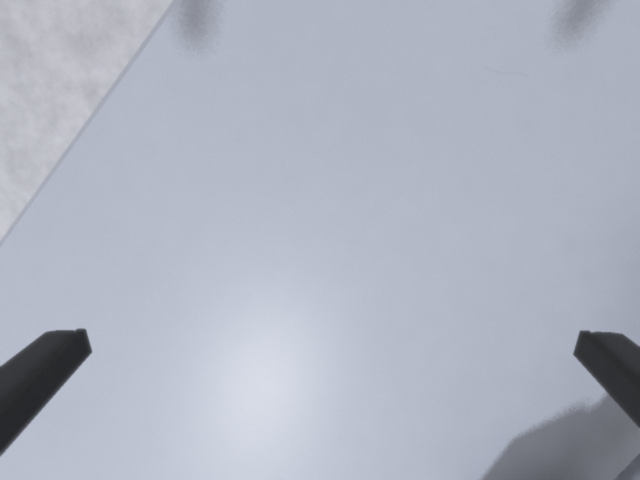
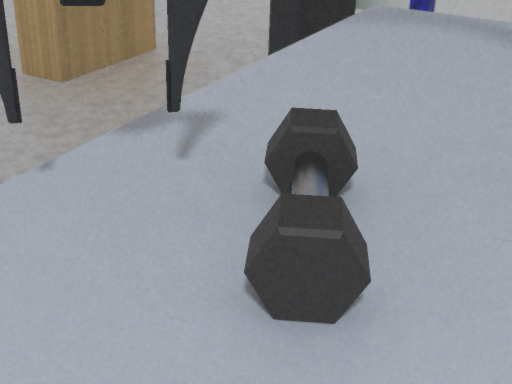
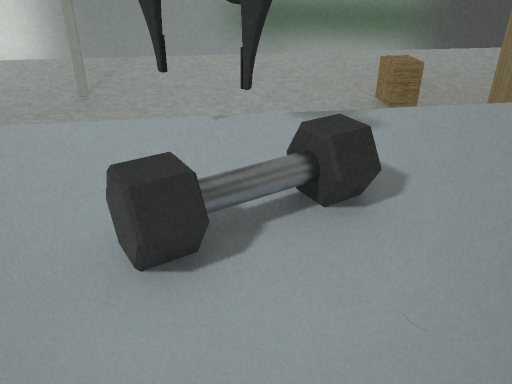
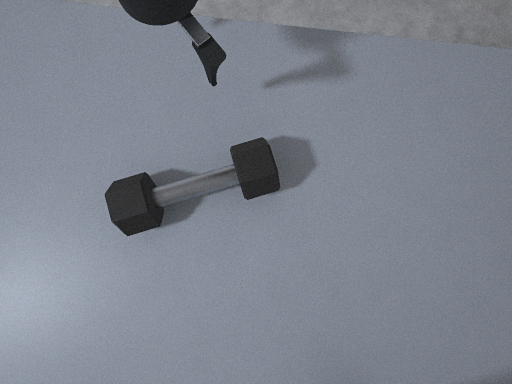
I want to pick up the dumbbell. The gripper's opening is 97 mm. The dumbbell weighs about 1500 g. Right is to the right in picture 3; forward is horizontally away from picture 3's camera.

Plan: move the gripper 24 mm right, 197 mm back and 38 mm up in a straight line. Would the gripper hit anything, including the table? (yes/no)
no
